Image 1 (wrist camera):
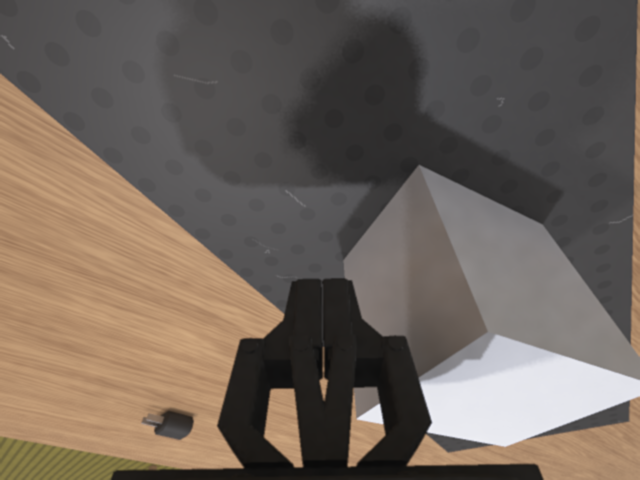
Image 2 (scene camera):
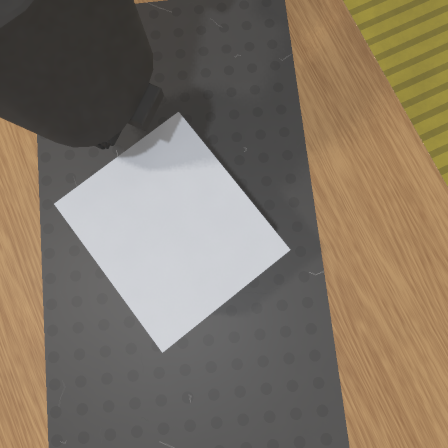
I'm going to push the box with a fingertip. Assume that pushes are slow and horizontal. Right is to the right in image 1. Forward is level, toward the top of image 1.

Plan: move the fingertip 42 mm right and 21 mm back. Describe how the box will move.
It slides along with almost no turn.

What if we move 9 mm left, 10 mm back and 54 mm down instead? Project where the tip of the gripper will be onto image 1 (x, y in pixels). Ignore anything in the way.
(302, 224)

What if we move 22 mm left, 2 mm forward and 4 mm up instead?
(261, 302)

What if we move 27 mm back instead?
(321, 335)

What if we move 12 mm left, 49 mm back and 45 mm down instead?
(299, 287)

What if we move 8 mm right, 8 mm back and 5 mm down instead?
(341, 299)

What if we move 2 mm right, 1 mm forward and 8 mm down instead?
(326, 279)

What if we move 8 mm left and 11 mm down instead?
(301, 275)

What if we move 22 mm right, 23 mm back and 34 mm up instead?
(385, 415)
